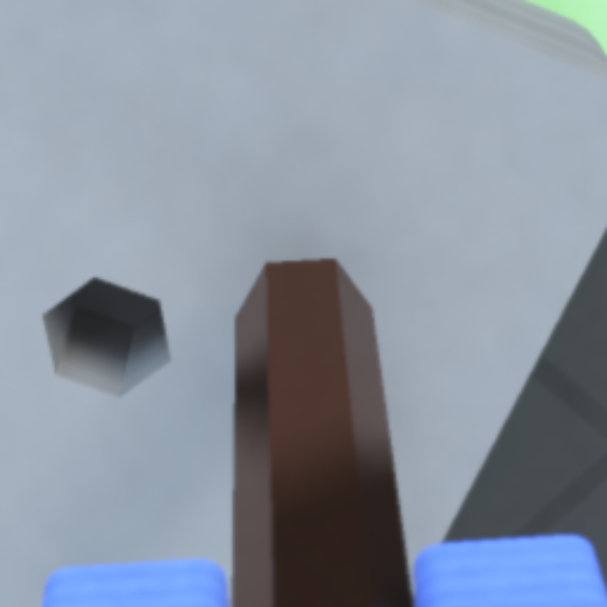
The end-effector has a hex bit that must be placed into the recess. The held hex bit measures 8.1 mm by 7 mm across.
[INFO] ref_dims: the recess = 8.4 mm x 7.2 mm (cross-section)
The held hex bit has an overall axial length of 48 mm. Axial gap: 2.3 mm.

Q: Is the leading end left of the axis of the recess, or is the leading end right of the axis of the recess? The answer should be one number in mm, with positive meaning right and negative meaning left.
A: 11.5

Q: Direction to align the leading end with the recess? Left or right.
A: left

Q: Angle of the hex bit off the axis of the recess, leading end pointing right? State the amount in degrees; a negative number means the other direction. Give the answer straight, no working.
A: -2

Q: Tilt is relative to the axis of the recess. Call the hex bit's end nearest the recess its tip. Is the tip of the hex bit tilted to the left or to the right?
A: The tip is tilted to the left.

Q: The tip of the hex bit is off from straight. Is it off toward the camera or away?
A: toward

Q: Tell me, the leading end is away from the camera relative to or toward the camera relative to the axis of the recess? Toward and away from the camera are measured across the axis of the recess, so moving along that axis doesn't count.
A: toward

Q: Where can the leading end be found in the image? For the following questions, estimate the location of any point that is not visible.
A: (303, 308)

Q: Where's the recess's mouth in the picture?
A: (107, 338)

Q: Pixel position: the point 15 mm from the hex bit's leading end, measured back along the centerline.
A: (313, 457)

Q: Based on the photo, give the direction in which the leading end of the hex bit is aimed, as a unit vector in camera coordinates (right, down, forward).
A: [-0.04, -0.46, 0.89]

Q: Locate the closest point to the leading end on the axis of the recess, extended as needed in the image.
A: (102, 356)

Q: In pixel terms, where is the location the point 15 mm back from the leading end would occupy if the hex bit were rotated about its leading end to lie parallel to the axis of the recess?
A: (304, 440)

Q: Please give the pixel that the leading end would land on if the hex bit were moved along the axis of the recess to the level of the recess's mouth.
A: (303, 291)

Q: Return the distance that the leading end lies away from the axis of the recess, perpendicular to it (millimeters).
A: 12.4
